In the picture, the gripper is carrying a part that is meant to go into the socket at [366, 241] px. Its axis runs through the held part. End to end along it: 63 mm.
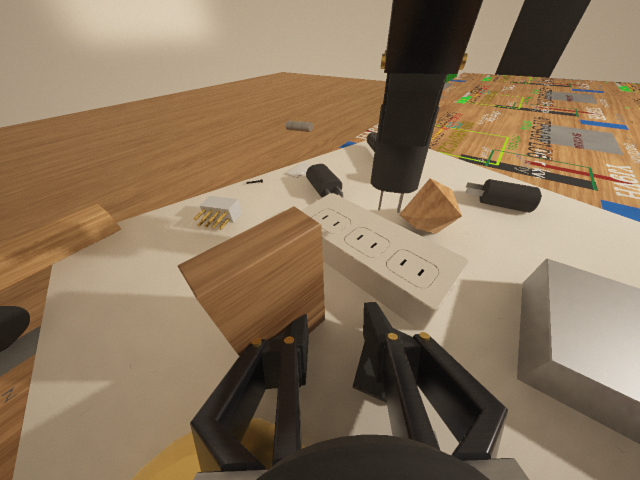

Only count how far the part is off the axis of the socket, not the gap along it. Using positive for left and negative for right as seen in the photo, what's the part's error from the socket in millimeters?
-11 mm

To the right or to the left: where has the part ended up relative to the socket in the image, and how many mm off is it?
To the right, 11 mm

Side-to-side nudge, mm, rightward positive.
-11 mm

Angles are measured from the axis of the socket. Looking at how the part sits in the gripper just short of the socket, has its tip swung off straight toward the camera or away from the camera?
Its tip has swung 8.5° toward the camera.

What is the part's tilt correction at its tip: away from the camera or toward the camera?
The tip needs 8.5° away from the camera.

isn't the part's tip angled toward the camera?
yes

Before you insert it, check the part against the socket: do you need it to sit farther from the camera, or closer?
Closer

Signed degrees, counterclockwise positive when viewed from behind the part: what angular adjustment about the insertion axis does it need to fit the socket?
-29.6

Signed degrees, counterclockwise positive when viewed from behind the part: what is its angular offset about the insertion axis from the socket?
+29.6
